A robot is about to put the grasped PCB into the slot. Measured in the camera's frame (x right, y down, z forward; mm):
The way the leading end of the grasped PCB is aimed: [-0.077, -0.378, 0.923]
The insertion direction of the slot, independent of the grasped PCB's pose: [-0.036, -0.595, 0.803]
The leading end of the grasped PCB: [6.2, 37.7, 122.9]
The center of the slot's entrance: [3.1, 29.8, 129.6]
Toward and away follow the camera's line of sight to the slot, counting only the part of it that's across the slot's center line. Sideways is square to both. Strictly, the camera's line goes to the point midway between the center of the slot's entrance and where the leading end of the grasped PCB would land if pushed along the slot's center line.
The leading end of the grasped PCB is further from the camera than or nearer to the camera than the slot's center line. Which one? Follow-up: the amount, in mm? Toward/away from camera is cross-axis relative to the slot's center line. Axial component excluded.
further, 3 mm
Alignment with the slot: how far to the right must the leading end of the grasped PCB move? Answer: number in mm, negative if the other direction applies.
-3
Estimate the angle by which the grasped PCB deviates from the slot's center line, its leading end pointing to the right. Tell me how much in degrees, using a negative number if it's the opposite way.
-3
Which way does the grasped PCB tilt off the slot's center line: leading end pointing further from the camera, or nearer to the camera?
further
